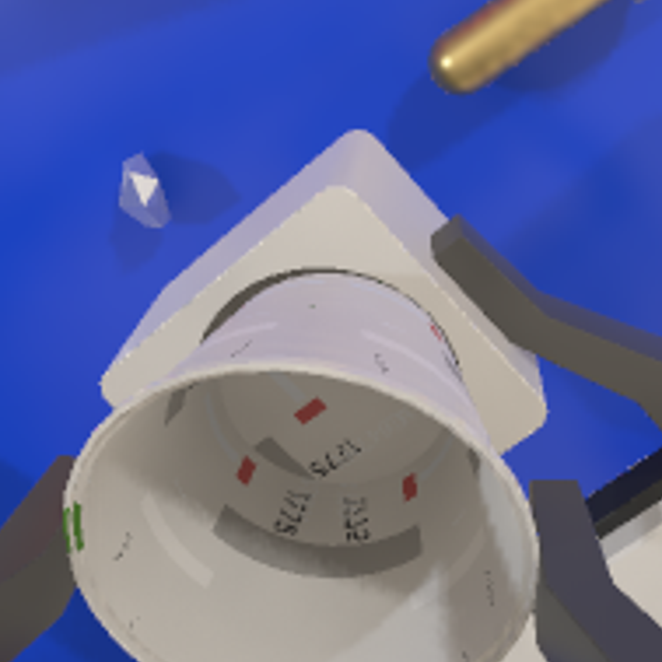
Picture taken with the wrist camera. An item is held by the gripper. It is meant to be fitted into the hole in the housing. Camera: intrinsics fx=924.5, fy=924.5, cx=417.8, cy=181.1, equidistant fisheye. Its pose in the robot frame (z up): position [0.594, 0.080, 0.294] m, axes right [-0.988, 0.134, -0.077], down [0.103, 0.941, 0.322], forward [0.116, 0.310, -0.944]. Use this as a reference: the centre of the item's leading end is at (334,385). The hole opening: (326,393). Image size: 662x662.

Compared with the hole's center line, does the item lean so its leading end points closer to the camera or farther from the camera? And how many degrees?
0°
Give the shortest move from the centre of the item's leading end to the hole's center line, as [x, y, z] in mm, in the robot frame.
[2.3, 2.4, 0.2]
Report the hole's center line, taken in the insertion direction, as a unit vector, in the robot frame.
[0.06, 0.04, -1.00]
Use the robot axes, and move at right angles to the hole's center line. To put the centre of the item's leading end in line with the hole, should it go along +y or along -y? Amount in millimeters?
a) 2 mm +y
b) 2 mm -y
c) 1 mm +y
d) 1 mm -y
a
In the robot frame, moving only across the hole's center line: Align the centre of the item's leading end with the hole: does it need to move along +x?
yes
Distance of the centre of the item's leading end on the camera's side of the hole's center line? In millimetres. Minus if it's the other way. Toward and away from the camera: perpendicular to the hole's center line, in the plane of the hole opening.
3
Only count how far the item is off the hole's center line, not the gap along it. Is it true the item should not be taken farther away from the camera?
No
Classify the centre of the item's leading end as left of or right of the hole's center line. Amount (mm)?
1 mm right
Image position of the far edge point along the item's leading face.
(313,481)
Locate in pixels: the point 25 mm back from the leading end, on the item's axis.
(321,446)
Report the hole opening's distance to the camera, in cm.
20.8 cm
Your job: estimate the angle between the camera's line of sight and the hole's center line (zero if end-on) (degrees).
30
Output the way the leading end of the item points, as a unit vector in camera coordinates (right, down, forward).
[0.02, -0.28, 0.96]
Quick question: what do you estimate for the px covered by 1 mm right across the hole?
4.5
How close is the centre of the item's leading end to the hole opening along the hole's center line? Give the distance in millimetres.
1 mm
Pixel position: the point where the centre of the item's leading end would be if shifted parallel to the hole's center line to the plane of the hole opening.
(335,383)
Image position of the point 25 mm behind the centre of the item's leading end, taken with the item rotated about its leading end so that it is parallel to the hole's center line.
(321,446)
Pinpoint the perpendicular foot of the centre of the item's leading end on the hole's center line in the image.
(326,395)
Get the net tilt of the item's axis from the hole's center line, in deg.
0
